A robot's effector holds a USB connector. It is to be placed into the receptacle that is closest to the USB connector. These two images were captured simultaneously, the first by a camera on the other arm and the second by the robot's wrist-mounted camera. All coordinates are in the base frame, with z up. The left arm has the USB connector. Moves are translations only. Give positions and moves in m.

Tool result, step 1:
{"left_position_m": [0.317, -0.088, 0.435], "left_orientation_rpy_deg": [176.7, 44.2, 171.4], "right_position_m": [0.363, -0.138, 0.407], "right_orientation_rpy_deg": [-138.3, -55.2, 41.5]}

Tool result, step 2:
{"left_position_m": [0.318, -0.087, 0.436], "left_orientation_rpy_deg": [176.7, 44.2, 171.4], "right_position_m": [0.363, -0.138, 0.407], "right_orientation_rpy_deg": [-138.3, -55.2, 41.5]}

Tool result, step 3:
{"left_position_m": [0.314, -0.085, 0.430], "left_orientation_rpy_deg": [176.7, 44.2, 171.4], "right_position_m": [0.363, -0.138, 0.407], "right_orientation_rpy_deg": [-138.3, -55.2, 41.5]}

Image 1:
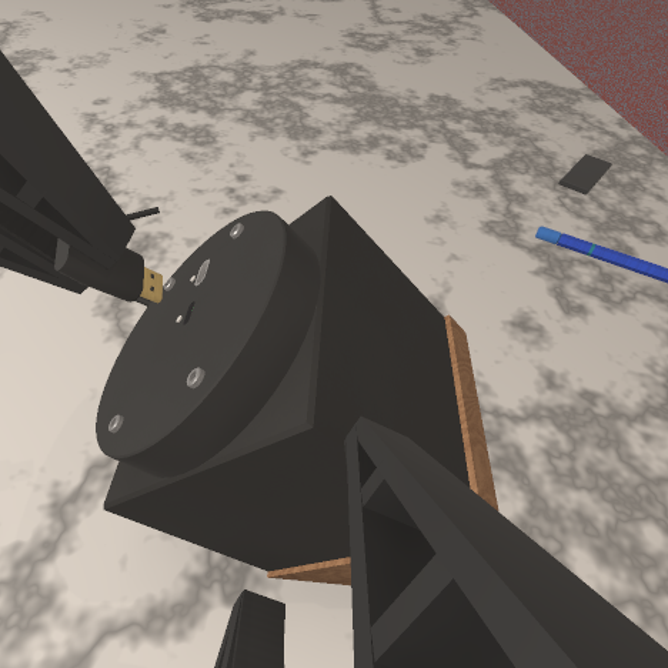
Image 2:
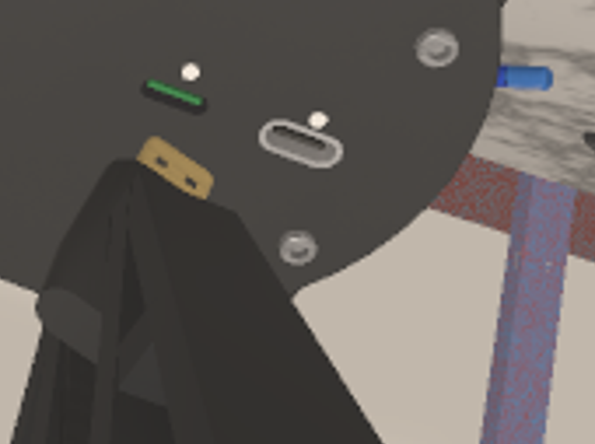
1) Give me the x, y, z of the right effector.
[0.363, -0.138, 0.407]

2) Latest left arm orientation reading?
[176.7, 44.2, 171.4]
